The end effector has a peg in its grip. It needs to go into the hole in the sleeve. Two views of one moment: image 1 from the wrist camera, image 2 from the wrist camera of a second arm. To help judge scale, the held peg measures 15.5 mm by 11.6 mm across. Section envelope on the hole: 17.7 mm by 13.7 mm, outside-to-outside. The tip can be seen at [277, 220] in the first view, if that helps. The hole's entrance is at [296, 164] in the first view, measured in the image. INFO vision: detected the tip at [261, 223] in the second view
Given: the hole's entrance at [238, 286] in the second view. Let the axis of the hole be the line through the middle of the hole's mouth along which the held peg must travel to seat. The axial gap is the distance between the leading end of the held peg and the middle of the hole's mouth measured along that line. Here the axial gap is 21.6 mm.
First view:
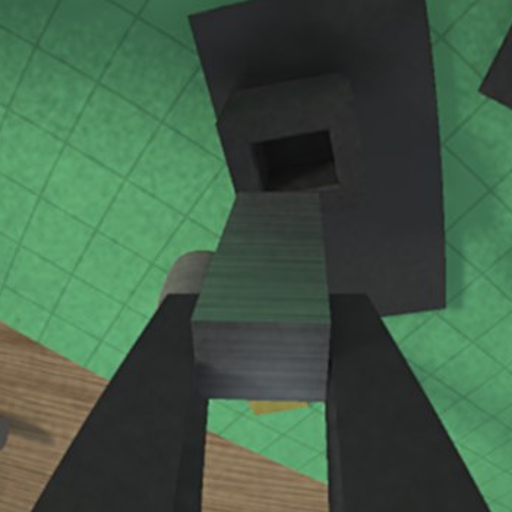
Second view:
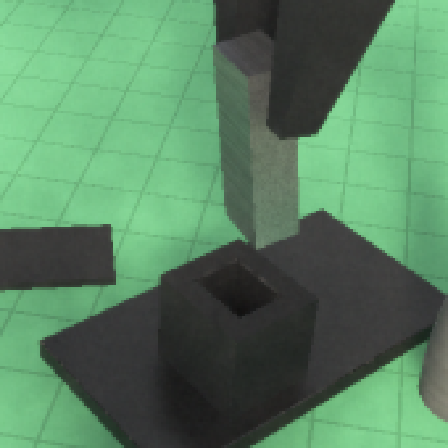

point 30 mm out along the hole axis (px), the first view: [294, 228]
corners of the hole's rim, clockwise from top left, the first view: [251, 144], [329, 130], [339, 185], [264, 197]
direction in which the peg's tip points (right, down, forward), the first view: [0.03, -0.56, 0.83]
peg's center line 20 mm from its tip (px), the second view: [258, 155]
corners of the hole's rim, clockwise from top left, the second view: [196, 279], [236, 259], [281, 295], [240, 316]
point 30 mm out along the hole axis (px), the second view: [246, 189]
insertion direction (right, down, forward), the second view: [-0.04, 0.76, 0.65]
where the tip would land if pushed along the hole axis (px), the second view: [254, 291]
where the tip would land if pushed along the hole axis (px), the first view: [281, 176]
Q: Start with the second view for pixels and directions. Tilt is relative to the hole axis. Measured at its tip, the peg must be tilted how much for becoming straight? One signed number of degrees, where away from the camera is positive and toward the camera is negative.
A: -4°
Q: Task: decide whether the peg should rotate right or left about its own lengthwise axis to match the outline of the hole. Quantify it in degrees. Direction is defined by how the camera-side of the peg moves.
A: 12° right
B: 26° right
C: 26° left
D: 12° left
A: A
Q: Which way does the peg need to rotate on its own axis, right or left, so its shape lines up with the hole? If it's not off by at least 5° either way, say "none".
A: right
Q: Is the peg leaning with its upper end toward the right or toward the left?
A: Its upper end is leaning toward the left.
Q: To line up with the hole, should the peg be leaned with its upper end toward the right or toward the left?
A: Its upper end should be leaned toward the right.
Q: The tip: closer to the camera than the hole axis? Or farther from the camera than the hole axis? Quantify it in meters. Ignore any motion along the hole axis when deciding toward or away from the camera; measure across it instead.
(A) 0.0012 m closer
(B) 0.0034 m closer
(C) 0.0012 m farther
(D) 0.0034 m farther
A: A
